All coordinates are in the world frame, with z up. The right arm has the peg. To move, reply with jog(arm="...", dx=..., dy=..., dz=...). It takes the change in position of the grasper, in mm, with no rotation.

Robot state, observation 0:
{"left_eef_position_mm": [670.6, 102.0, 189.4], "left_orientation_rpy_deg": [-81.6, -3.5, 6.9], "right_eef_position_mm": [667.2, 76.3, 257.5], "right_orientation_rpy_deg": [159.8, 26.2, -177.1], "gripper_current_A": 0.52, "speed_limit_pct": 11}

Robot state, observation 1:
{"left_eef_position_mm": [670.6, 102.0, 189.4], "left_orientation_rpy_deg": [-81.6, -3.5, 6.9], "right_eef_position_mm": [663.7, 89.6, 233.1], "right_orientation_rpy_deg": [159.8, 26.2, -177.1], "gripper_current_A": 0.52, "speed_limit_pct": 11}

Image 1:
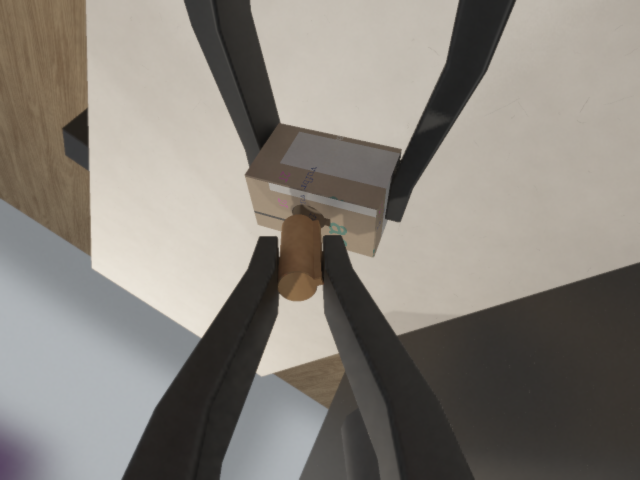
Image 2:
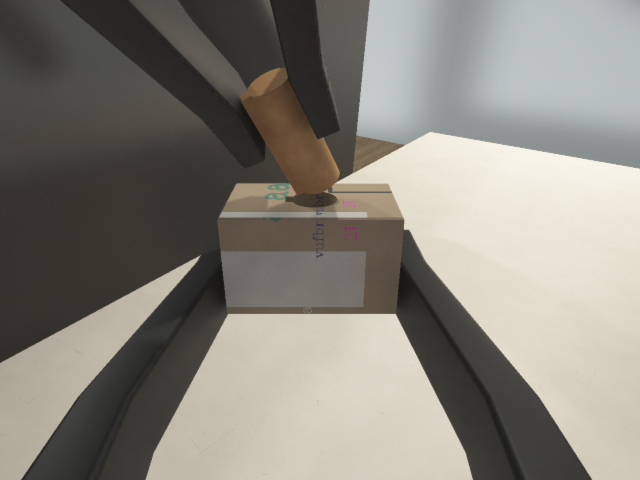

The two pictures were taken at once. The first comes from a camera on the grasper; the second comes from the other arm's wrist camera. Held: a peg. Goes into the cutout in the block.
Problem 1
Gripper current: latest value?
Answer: 0.52 A
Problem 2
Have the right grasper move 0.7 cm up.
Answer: jog(arm="right", dx=0.0, dy=0.0, dz=7.0)
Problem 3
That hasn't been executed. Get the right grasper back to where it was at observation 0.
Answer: jog(arm="right", dx=3.5, dy=-13.3, dz=24.4)
